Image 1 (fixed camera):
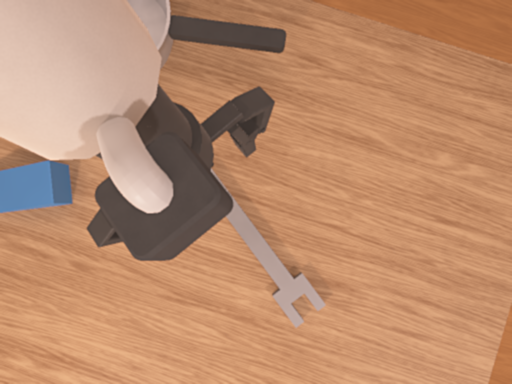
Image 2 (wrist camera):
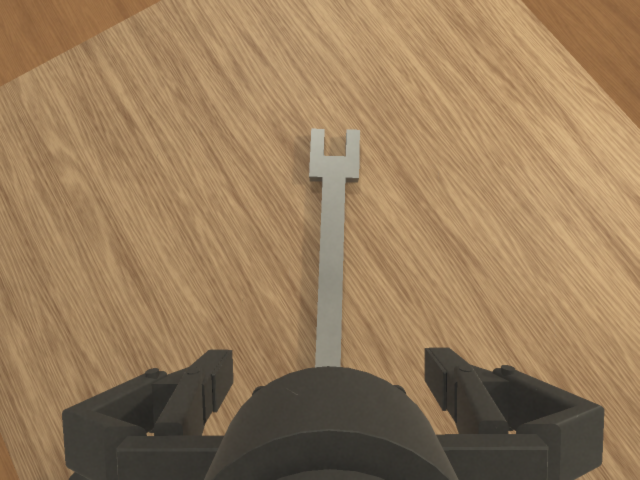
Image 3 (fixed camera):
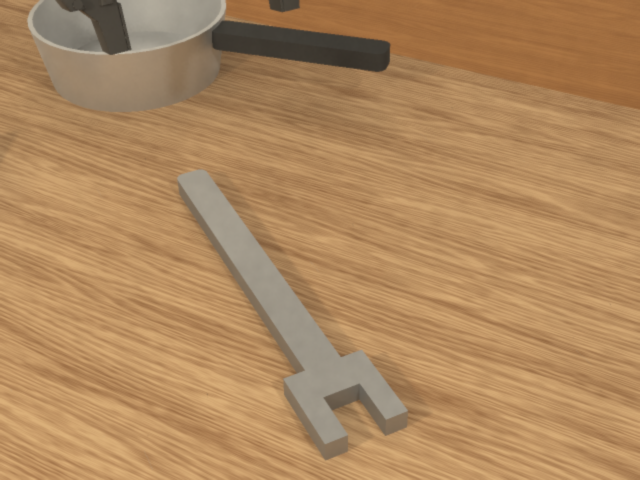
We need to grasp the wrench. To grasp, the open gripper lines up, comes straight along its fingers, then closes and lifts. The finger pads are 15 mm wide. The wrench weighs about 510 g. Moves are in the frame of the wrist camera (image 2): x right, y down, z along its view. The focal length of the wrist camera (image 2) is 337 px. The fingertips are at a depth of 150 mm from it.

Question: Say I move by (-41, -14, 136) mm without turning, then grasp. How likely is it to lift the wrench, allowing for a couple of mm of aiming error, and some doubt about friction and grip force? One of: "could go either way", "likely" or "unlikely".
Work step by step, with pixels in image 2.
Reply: Open fingertips: (226, 289) and (326, 288)
Their height above the table: 6 mm
Way in: a finger hits the wrench at (328, 299).
Answer: unlikely
